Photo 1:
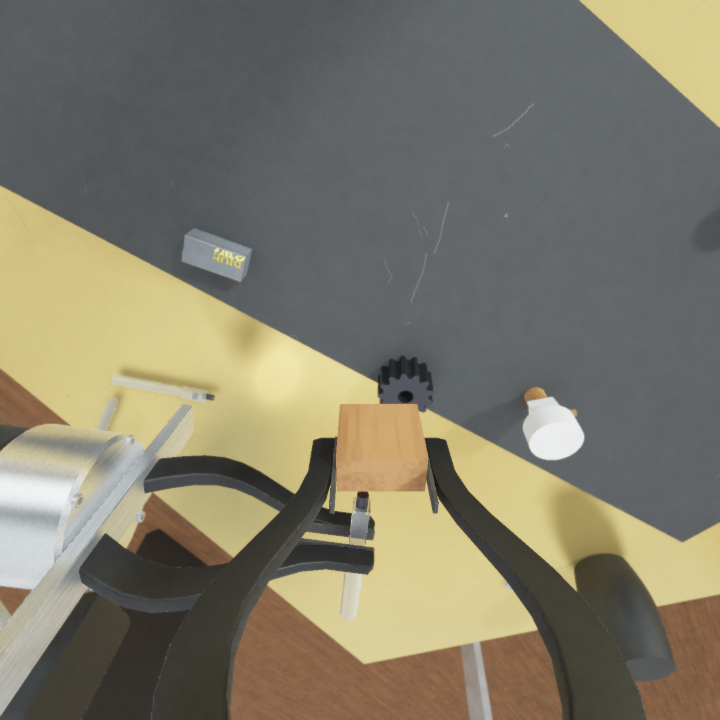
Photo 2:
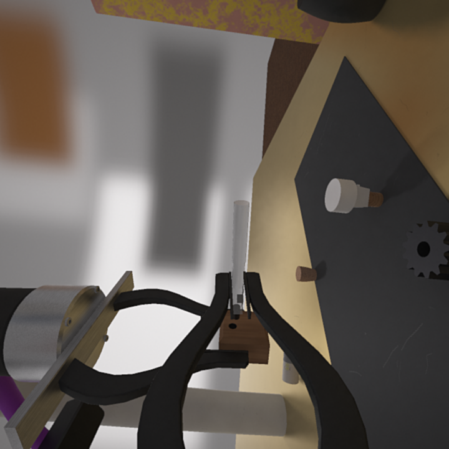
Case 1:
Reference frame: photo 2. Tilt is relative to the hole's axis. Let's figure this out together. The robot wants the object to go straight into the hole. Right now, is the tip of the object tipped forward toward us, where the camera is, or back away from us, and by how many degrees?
Back away from us, 5.0 degrees.

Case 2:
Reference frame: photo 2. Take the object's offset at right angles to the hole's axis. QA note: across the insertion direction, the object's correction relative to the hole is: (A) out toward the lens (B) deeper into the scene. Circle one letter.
B

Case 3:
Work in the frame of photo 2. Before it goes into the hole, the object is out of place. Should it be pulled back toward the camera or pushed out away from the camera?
Pushed out

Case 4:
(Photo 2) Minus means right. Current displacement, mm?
-1.9 mm

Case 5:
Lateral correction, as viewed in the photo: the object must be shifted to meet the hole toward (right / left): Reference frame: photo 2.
Left

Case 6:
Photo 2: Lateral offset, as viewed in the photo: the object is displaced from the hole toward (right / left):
Right
